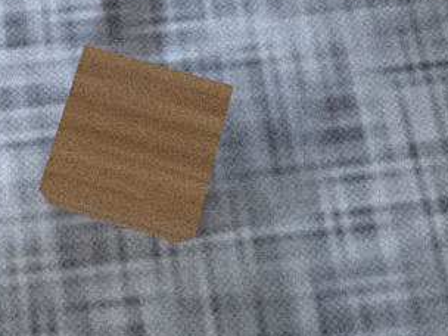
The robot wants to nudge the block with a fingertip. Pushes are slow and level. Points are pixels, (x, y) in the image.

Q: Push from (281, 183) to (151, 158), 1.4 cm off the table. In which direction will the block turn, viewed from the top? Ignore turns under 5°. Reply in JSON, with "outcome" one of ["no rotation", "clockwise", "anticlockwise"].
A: {"outcome": "no rotation"}
